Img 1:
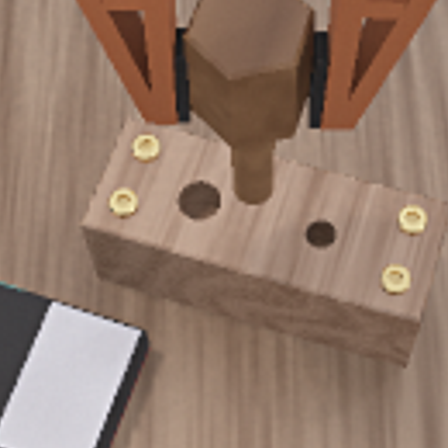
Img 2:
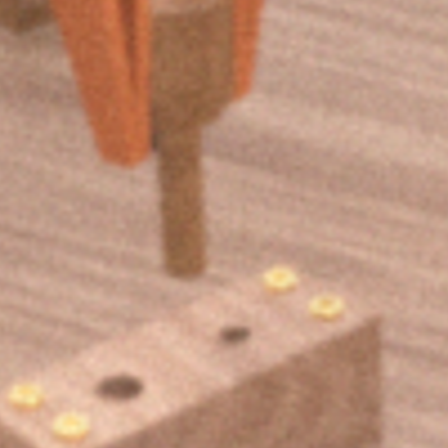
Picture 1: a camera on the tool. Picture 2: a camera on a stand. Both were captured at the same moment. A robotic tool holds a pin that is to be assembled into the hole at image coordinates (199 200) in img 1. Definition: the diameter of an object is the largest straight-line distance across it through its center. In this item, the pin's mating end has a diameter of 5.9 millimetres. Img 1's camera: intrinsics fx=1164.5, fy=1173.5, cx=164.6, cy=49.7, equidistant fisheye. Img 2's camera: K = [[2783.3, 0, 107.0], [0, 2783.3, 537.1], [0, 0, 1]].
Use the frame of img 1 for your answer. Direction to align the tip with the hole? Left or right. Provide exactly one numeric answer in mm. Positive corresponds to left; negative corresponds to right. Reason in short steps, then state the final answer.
Tip at (253, 186), hole at (199, 200)
Gap along the axis ≈ 15.8 mm
Pushed straight in, it lands at (255, 234)
Its miss has a component of 52.8 px right
Scale that way ≈ 6.46 px/mm
Offset = 52.8 / 6.46 = 8.2 mm
Final answer: +8.2
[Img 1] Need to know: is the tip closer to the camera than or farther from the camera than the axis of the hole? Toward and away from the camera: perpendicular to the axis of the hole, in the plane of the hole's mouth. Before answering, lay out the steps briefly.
Img 1: tip at (253, 186), hole at (199, 200)
Img 2: tip at (185, 268), hole at (120, 388)
Let g be the gap along the axis, d the offset away from img 1's camera, and s the offset to the right in img 1
s ≈ 8.2 mm
In img 1 it looks 1.0 mm out along the axis: 0.45 g + 0.89 d - 0.04 s = 1.0
In img 2 it looks 15.0 mm out along the axis: 0.84 g + 0.3 d + 0.45 s = 15.0
Solving: g = 15.8 mm, d = -6.5 mm
Final answer: Closer
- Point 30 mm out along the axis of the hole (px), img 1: (187, 99)
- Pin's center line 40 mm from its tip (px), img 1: (249, 23)
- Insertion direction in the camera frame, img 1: [0.08, 0.56, 0.82]
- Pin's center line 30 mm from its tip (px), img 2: (173, 61)
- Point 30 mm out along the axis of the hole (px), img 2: (103, 191)
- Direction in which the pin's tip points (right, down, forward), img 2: [0.06, 0.81, 0.58]
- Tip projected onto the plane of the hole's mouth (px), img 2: (192, 369)
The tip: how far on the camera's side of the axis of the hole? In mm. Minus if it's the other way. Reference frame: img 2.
-3.3
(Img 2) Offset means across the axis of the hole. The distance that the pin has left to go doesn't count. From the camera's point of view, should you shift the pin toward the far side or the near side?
The near side
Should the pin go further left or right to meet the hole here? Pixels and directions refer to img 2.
left
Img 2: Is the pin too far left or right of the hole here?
right
